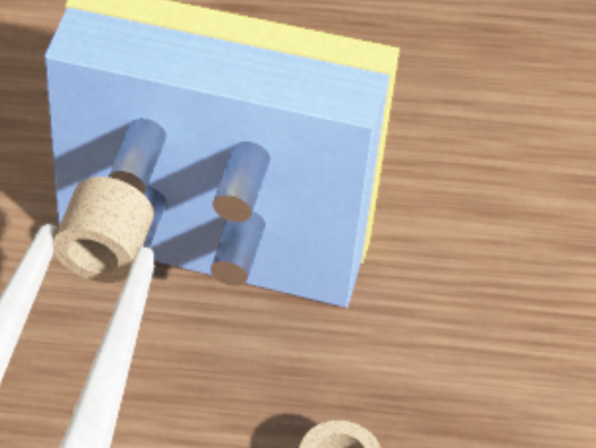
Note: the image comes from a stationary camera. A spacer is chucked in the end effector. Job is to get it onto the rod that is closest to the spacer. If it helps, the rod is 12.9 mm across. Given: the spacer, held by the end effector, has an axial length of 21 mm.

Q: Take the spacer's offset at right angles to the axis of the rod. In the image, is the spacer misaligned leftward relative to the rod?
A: Yes

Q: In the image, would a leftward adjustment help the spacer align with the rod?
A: No

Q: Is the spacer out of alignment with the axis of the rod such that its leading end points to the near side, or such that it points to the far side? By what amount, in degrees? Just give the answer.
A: 0°

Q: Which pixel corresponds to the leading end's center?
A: x=113, y=204

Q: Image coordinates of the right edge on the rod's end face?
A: x=145, y=191

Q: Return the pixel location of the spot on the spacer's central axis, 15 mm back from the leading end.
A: x=99, y=240

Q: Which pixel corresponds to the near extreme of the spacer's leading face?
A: x=122, y=181

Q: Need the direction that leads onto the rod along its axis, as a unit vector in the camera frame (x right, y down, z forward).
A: [0.31, -0.76, 0.57]

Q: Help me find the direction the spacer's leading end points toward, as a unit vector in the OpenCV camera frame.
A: [0.31, -0.76, 0.57]

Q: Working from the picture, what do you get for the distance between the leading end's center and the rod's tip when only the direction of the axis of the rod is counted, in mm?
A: 9.0

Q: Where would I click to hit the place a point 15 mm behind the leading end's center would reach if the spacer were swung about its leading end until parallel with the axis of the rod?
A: x=99, y=240

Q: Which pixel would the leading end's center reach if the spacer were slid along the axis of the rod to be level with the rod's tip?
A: x=122, y=183

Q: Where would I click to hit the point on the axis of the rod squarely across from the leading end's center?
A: x=118, y=205
